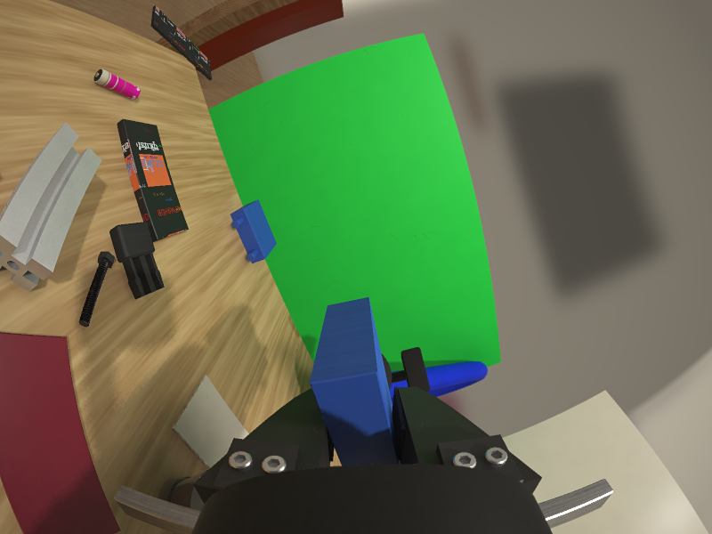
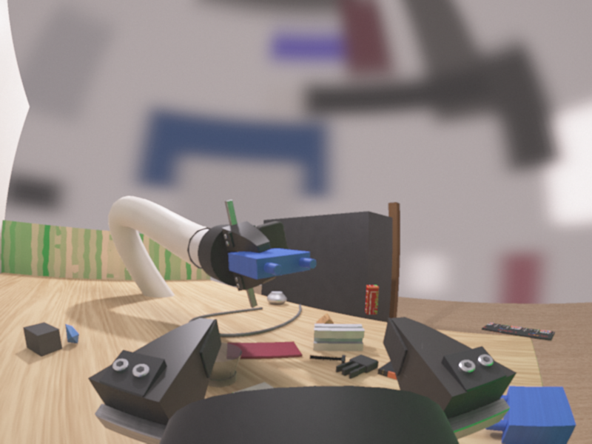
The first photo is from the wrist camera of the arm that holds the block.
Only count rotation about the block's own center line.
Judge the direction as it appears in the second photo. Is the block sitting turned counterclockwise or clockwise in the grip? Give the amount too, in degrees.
12.4° clockwise
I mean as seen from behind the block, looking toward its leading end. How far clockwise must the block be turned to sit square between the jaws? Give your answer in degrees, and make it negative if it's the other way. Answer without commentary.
12.4
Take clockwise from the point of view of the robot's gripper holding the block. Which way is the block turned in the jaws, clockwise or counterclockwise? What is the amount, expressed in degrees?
12.4° counterclockwise
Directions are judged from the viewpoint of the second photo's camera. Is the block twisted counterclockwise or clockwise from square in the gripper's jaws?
clockwise
